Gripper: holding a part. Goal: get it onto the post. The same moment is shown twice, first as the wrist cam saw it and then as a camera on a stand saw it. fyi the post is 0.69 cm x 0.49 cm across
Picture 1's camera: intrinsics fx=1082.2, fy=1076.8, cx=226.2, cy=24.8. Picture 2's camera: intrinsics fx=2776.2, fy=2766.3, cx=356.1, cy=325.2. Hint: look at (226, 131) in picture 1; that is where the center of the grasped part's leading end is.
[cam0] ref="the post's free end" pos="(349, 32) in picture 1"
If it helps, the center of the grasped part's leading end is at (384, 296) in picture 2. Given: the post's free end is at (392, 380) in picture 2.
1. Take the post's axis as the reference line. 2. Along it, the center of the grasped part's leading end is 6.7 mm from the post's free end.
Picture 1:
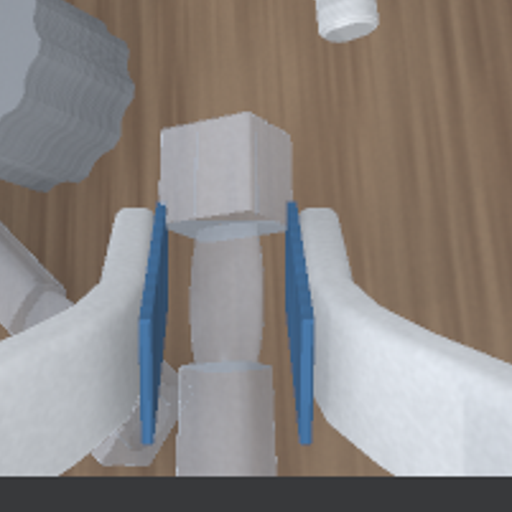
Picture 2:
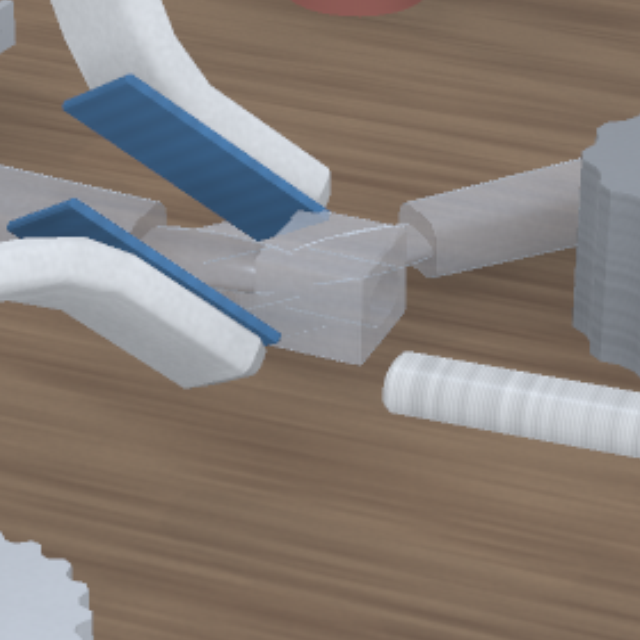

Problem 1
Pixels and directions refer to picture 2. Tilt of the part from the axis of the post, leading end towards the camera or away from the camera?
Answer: towards
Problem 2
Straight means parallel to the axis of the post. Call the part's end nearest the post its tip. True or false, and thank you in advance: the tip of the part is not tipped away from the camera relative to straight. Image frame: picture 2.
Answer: True
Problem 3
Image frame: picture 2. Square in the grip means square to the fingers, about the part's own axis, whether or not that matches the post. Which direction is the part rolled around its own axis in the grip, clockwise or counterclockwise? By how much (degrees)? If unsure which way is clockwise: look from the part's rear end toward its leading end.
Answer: counterclockwise, 32°
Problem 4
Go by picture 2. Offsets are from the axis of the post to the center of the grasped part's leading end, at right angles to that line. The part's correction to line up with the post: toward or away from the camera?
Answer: Toward
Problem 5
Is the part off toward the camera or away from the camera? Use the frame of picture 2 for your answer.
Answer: away from the camera
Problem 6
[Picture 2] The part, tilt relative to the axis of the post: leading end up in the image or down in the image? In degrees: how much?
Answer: down, 2°
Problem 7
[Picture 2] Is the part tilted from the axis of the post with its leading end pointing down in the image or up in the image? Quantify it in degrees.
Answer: down, 2°
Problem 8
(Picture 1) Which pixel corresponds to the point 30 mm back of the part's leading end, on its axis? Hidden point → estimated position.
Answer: (226, 400)
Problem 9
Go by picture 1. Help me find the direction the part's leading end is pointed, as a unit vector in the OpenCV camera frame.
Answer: [0.00, -0.91, 0.42]
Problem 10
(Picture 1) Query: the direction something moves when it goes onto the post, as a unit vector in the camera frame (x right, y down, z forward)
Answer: [-0.06, -0.89, 0.45]
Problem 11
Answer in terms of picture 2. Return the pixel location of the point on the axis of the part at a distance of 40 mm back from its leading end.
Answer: (33, 221)
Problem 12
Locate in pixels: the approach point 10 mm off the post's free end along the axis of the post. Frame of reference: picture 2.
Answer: (292, 362)
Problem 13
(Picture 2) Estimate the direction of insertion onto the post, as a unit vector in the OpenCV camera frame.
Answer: [0.95, 0.17, -0.28]
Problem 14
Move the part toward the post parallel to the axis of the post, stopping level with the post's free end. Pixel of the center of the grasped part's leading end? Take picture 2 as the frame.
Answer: (447, 307)
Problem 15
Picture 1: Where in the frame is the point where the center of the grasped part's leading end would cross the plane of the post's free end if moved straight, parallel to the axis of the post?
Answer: (222, 80)
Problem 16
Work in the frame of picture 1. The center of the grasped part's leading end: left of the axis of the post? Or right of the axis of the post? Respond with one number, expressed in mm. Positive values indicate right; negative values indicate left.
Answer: -15.0
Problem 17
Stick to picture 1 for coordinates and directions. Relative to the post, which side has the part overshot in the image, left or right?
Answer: Left
